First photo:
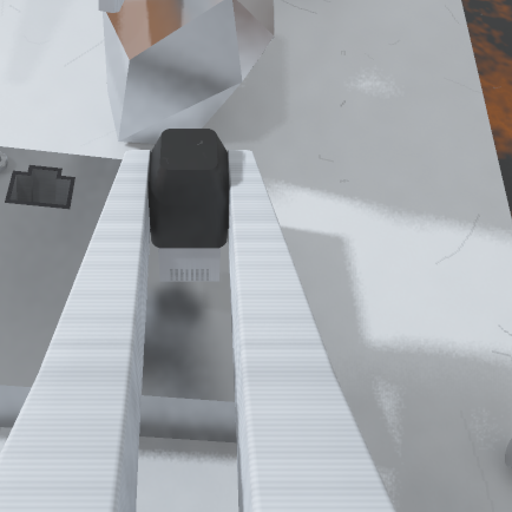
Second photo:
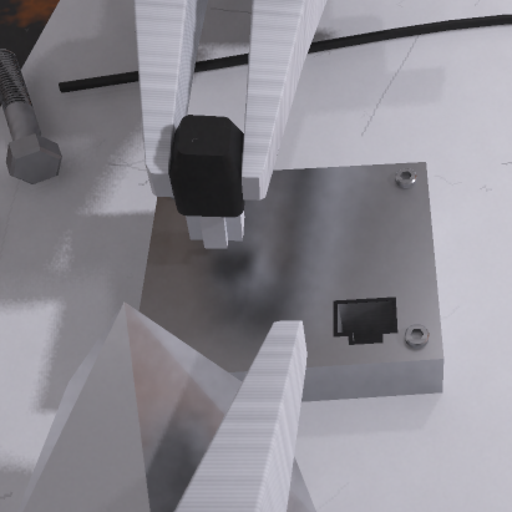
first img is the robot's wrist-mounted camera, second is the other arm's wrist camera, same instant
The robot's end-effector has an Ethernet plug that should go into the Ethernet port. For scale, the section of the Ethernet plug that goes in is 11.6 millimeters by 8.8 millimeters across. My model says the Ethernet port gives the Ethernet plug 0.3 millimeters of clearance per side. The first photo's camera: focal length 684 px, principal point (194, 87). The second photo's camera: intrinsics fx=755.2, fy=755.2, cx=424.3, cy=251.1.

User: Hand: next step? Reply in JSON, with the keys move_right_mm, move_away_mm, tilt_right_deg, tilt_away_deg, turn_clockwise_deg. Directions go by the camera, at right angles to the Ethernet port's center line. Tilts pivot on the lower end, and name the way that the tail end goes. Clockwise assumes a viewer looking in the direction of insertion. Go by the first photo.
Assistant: {"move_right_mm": -33.1, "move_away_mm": 21.1, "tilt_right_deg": 9, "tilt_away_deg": -2, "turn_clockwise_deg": 0}
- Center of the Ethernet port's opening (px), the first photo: (40, 189)
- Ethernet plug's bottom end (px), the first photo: (189, 267)
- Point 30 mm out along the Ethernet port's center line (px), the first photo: (42, 92)
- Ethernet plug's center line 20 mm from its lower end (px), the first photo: (189, 201)
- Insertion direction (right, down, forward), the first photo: [-0.16, 0.73, 0.66]
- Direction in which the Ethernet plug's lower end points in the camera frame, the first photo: [0.00, 0.77, 0.64]
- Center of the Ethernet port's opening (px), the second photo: (365, 316)
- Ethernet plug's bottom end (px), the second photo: (217, 228)
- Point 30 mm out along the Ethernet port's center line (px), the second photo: (354, 241)
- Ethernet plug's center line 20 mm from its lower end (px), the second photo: (210, 176)
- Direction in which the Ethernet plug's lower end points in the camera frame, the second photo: [-0.16, 0.52, 0.84]
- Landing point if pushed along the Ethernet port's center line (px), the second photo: (224, 246)
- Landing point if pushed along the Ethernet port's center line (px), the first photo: (184, 287)
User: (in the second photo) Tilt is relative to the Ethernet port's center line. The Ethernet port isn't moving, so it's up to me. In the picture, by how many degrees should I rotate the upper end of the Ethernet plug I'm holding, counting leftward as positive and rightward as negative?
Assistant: 8°
